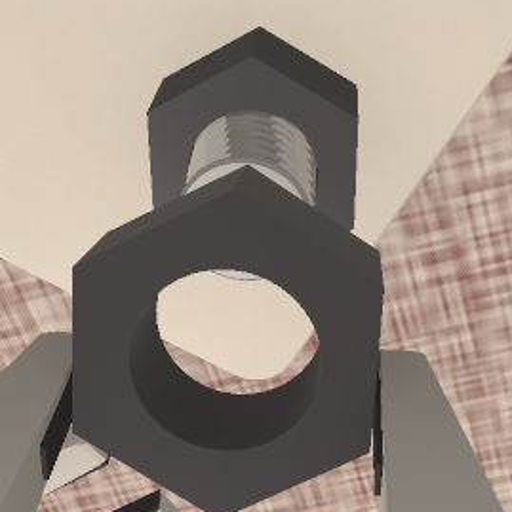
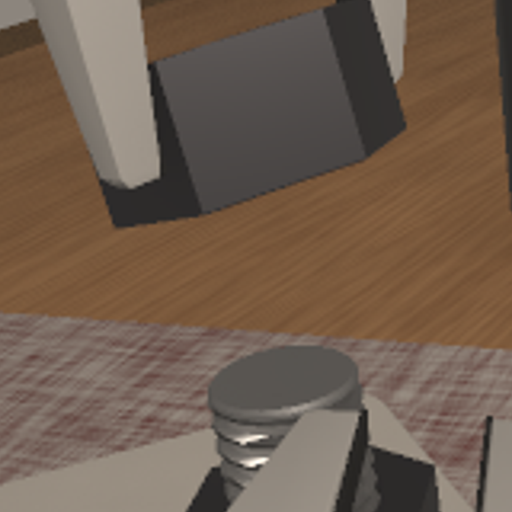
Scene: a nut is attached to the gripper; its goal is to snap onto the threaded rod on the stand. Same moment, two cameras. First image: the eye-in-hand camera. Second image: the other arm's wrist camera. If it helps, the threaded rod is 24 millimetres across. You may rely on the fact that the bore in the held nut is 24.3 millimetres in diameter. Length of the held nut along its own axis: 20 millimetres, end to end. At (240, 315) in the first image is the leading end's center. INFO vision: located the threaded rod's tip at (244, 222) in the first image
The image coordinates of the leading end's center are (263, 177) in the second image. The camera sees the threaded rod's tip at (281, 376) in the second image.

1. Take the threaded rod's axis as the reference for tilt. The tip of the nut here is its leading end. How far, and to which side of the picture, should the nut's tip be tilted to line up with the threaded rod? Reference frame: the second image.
9° to the left

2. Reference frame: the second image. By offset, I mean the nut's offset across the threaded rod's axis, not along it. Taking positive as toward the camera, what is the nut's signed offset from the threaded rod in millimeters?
-1 mm

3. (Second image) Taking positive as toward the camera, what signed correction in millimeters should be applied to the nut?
+1 mm

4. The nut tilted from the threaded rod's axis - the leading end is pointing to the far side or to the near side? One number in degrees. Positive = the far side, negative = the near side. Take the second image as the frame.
-10

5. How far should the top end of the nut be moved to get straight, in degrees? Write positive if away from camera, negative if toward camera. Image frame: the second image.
-10°

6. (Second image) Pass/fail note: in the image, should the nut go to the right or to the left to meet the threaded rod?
To the left

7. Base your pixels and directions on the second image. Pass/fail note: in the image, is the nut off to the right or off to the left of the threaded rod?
Off to the right
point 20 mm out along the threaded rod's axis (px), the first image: (233, 278)
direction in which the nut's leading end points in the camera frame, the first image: [-0.01, -0.29, 0.96]
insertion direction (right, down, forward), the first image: [-0.01, -0.50, 0.86]
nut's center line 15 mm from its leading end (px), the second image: (231, 76)
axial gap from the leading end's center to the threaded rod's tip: 31 mm
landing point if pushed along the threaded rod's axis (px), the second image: (293, 371)
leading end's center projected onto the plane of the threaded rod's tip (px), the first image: (255, 225)

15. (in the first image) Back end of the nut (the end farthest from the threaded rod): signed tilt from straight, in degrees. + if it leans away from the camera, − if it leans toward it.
-13°

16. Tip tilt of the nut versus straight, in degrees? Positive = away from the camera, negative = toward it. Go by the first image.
+13°

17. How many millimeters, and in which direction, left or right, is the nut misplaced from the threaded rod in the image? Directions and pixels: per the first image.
2 mm, right
